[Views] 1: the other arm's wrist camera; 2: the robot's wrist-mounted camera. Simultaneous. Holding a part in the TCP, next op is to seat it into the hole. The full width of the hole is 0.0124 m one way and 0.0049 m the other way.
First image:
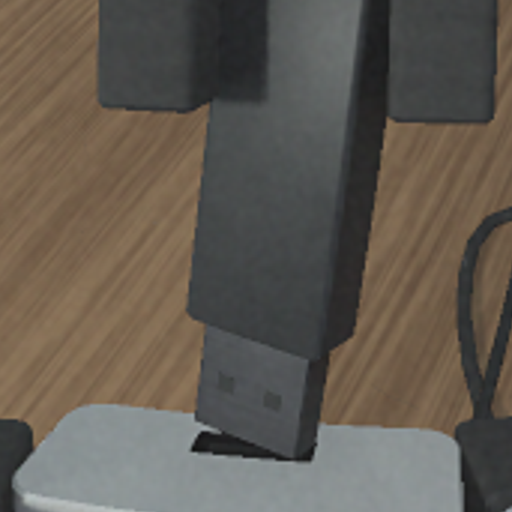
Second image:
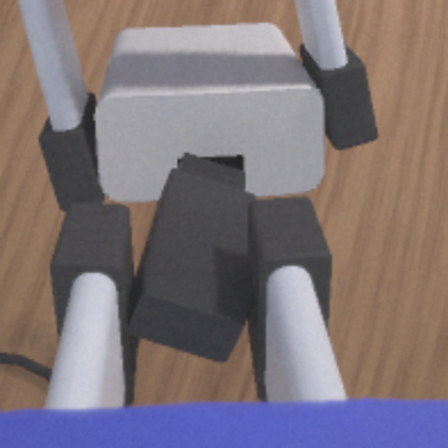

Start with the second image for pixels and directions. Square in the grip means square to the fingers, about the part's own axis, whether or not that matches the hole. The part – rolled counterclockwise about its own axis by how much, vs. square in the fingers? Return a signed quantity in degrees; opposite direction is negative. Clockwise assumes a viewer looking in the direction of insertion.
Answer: -20.8
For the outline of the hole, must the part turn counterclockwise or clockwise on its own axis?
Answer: counterclockwise
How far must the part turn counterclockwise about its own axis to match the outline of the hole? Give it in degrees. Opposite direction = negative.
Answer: 20.8
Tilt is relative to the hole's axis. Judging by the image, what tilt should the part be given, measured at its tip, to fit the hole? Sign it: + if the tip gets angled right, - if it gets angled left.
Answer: -6.7°
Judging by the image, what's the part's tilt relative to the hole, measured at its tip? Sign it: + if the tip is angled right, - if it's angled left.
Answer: 6.7°
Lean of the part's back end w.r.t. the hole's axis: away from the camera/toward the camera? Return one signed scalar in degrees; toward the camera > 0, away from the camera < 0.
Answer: 1.1
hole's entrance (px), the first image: (254, 446)
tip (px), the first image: (254, 433)
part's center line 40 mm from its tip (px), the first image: (305, 47)
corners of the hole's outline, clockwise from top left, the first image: (200, 430), (318, 440), (311, 463), (188, 451)
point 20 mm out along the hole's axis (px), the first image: (254, 265)
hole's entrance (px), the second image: (210, 168)
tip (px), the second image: (211, 171)
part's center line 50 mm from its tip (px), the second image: (185, 324)
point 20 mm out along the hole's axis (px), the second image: (217, 216)
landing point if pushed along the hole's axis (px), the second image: (210, 168)
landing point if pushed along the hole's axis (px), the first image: (254, 446)
